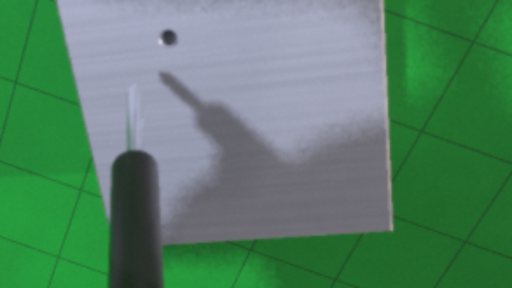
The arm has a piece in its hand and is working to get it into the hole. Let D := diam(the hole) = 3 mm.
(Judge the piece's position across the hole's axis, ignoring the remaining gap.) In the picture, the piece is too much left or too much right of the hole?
Too much left
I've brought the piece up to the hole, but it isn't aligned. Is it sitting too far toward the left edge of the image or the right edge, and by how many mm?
The left edge, 3.2 mm
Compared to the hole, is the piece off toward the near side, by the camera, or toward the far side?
Toward the far side, 3.8 mm.
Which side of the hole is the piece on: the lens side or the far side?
the far side
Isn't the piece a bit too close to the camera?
No
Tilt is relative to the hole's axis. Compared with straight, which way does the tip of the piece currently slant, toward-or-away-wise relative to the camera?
Away from the camera
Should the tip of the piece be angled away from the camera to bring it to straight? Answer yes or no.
no
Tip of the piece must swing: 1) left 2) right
2
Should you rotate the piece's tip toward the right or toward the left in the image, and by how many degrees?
Toward the right, 9°
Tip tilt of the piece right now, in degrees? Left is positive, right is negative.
+9°
